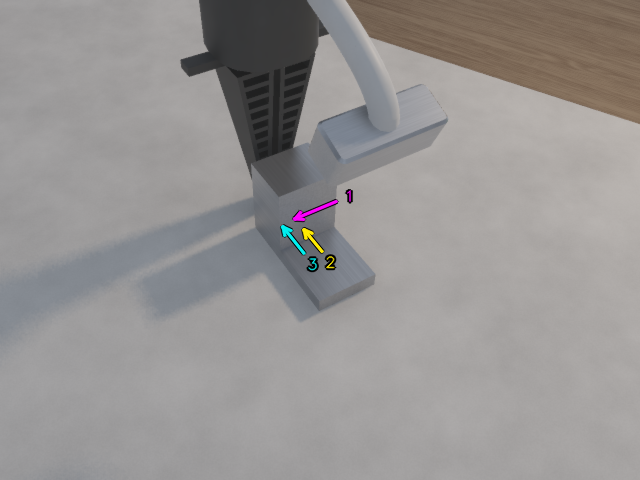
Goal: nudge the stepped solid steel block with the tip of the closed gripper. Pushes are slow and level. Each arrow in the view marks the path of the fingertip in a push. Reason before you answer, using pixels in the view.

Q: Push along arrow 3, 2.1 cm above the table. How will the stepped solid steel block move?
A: Center of mass: (300, 214)
Path: (303, 253) to (282, 226)
Looking along the push, its line passes 1.4 cm left of the center of mass.
Pushing on the left turns it clockwise.
Answer: It slides, and turns clockwise by about 5° (seen from above).
